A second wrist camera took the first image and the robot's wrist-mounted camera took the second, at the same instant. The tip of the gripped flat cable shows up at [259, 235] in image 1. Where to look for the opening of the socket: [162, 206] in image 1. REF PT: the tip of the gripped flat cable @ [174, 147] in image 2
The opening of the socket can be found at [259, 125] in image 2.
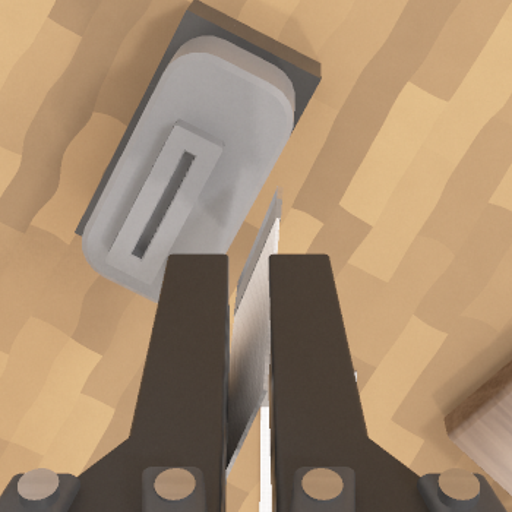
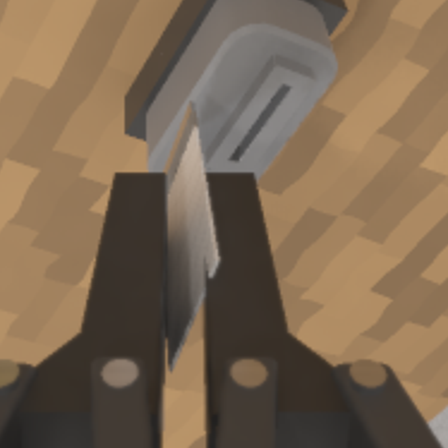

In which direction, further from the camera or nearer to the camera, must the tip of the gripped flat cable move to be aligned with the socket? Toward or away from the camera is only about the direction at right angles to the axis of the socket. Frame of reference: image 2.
Further
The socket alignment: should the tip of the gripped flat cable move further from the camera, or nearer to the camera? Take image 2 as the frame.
Further
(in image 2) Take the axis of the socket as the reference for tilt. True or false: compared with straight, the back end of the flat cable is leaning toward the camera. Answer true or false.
true
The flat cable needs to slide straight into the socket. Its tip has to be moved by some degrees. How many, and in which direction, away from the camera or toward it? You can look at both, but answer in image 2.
11.9 degrees, toward the camera.
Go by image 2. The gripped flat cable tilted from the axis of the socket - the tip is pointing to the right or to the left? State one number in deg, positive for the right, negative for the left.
-1.9
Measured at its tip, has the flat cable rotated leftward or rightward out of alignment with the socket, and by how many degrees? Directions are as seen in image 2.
Leftward, 1.9°
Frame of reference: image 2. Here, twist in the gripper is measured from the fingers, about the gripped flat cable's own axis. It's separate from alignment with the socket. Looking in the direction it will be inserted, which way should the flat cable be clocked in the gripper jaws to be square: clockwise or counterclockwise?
Counterclockwise
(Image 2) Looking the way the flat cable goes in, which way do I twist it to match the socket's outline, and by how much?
Clockwise, 7.6°
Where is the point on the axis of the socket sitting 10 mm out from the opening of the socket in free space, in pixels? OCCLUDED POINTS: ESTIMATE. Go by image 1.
[154, 226]
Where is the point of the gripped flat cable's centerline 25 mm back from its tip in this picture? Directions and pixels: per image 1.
[250, 326]
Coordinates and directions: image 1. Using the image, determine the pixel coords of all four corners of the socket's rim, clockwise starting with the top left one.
[184, 151], [195, 156], [141, 259], [131, 254]
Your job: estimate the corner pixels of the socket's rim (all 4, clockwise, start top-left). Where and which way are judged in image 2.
[282, 84], [291, 88], [237, 162], [229, 159]
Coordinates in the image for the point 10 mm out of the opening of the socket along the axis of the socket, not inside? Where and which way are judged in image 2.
[266, 157]
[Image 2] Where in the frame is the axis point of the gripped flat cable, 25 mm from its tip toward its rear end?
[182, 219]
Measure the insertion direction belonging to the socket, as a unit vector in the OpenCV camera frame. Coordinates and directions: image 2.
[-0.06, -0.57, 0.82]
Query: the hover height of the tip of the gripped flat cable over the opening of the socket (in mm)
8 mm
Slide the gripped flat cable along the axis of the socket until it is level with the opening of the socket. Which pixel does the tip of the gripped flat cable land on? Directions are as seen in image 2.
[172, 121]
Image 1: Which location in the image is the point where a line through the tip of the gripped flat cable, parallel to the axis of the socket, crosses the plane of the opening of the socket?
[262, 219]
